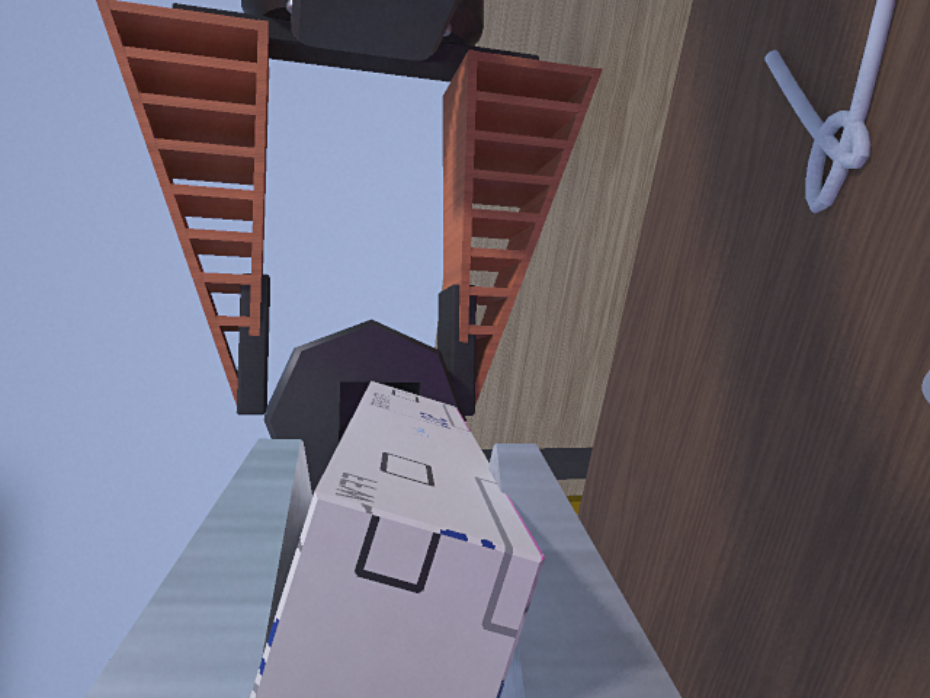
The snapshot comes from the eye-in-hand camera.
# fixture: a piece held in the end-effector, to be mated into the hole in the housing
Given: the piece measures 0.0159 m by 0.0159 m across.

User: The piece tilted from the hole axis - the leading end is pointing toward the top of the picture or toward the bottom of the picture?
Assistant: Up
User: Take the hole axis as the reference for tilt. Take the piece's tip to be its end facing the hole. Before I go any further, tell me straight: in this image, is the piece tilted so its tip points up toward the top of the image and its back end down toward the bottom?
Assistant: Yes
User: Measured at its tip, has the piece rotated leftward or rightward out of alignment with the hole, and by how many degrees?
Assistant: Rightward, 10°
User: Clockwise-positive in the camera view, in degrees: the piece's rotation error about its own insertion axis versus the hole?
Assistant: 16°
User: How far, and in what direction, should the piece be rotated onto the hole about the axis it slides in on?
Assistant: 16 degrees counterclockwise
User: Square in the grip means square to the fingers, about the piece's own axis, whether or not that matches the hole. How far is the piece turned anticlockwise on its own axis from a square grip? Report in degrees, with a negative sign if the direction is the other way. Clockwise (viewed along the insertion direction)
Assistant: -16
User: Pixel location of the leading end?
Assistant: (400, 436)
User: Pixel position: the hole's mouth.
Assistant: (379, 422)
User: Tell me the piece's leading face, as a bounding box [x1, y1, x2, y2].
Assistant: [344, 380, 455, 490]
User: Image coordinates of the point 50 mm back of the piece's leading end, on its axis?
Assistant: (398, 512)
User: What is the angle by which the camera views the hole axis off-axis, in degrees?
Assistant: 10°
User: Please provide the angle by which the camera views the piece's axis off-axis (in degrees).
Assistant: 9°
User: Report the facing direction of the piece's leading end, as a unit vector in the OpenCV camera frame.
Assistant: [-0.09, -0.04, 1.00]
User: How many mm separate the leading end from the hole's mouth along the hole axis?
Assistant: Can't tell exactly when looking along the axis: about 23 to 39 mm. A look from the side would settle it.
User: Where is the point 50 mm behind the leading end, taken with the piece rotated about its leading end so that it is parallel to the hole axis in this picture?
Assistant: (476, 485)
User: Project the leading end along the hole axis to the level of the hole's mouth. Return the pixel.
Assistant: (380, 422)
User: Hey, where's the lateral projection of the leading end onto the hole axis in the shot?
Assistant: (400, 435)
